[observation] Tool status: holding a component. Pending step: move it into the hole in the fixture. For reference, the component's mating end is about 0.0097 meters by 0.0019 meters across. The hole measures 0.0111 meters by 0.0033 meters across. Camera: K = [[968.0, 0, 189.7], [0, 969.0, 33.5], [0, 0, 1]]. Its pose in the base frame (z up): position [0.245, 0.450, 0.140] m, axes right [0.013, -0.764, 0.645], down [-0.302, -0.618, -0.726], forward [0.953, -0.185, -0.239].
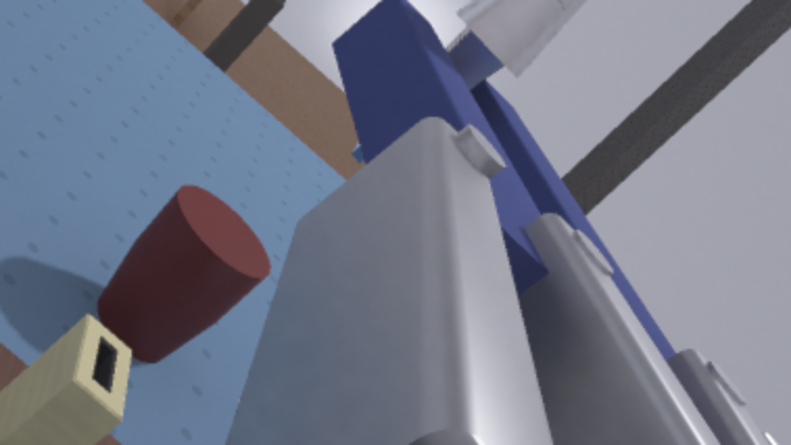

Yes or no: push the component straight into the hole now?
No. Roll the component 19° anticlockwise, as seen from its back end. Shift the component 1.1 mm toward the top of the picture and 3.3 mm away from the viewer. Then slide it straight in.

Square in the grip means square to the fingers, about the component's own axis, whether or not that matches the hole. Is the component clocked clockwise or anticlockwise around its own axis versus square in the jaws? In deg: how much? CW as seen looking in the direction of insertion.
25° clockwise

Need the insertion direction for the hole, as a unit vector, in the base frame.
[0.00, 0.08, -1.00]

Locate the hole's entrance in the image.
(105, 363)

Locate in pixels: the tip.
(358, 153)

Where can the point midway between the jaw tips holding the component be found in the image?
(424, 77)

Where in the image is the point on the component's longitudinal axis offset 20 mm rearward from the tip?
(458, 66)

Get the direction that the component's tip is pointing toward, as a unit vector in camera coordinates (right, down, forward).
[-0.71, 0.67, 0.22]

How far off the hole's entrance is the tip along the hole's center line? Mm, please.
57.1 mm

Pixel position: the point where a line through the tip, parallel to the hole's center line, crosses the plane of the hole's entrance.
(101, 375)
